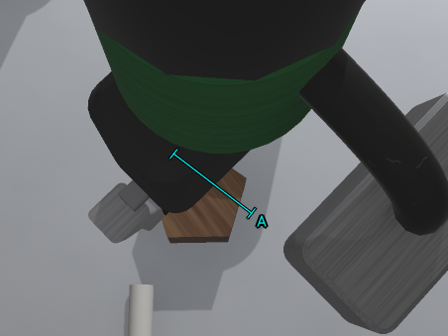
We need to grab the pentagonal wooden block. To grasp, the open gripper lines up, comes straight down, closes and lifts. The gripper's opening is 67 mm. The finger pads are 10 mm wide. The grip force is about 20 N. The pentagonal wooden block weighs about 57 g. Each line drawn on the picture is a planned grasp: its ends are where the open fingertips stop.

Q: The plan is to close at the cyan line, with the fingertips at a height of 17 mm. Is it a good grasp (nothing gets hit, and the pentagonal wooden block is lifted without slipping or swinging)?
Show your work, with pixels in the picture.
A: Open fingertips: (173, 153) and (251, 213)
Way in: clear.
The fingers overlap it by 17 mm from their tips.
Width at the pads: 50 mm
Once gripped, the pads press on it about 20° from head-on.
Weight: about 57 g
Center of mass: (198, 199), 14 mm horizontally from the middle of where it's gripped
The pads can hold that.
Answer: Yes
